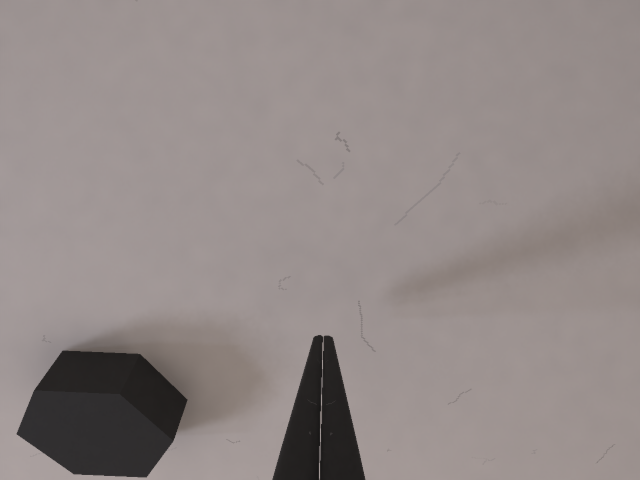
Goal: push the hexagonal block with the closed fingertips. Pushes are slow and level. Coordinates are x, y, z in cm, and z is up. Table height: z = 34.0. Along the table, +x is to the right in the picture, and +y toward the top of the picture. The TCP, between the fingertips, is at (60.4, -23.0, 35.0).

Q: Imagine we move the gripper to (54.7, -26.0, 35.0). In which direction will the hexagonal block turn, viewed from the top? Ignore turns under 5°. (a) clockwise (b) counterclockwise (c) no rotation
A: c

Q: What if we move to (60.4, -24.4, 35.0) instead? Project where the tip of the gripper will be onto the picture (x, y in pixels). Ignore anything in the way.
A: (322, 376)

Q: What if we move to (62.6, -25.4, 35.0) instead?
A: (395, 400)

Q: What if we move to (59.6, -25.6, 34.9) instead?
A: (296, 401)

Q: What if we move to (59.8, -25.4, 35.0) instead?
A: (303, 400)
